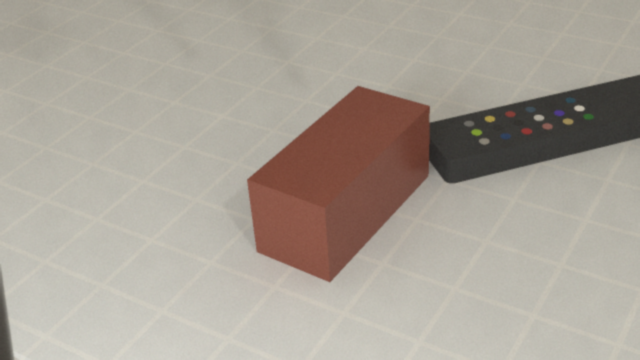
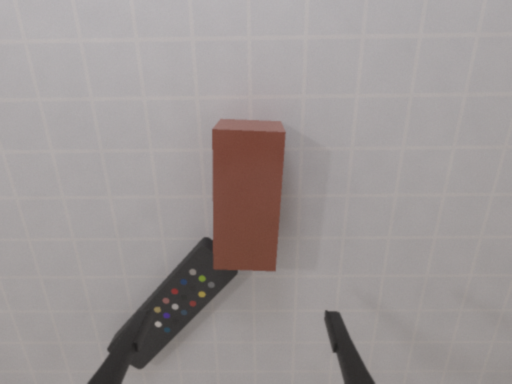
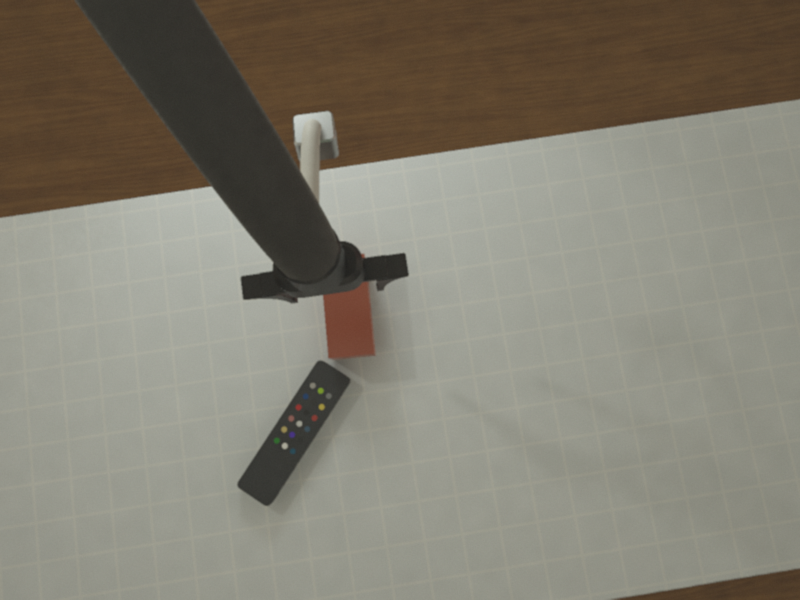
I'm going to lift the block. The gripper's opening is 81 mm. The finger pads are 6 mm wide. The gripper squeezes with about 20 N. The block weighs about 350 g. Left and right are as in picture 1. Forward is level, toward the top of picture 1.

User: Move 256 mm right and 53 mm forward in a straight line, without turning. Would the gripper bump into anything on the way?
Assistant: No.
